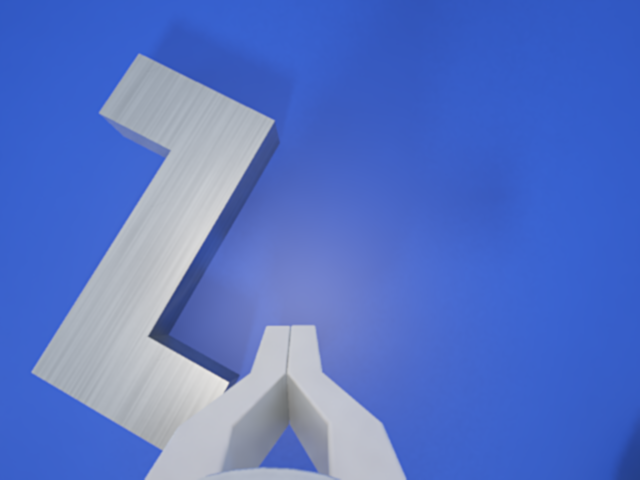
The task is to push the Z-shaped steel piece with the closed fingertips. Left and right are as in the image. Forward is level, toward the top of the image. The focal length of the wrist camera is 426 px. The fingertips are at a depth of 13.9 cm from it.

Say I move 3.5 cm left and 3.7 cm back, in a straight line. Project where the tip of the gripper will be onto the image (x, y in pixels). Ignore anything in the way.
(178, 473)

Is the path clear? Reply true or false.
false

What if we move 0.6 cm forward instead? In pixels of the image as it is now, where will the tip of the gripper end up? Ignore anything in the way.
(292, 331)

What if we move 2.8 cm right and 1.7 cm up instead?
(384, 355)

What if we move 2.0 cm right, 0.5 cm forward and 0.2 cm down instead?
(352, 334)
